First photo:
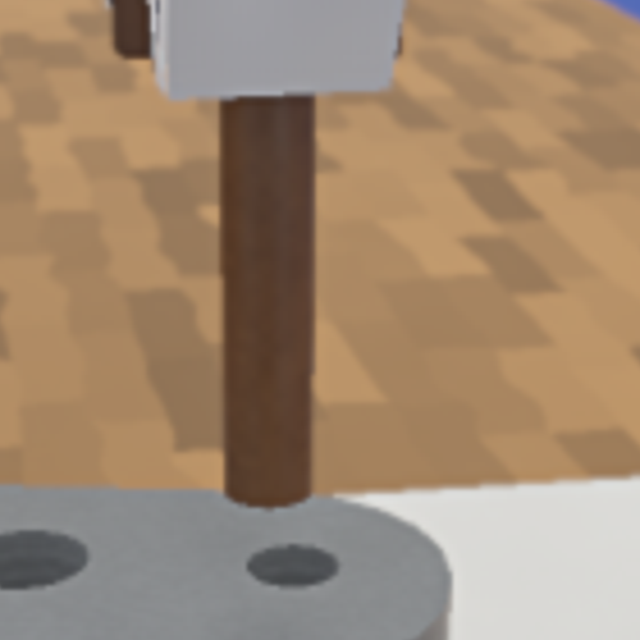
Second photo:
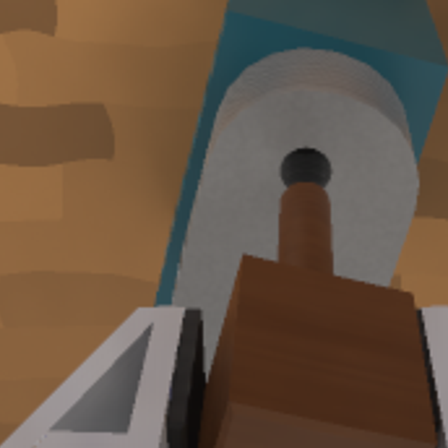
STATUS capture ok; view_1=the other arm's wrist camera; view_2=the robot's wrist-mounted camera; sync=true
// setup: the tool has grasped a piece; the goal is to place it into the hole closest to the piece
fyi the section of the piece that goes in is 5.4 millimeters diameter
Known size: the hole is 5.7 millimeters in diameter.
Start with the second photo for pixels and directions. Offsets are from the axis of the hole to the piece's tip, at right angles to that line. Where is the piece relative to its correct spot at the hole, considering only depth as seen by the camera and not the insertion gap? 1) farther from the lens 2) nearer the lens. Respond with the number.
1
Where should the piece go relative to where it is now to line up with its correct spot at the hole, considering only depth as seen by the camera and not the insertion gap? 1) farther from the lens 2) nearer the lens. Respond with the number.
2
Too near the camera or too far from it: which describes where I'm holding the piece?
Too far from it.
